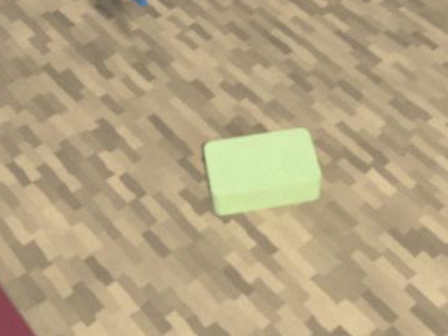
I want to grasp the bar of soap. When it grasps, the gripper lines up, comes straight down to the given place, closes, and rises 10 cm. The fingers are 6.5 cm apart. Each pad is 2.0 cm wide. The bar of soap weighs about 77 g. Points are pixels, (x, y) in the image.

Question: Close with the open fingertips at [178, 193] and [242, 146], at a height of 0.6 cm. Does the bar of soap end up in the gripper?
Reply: No.
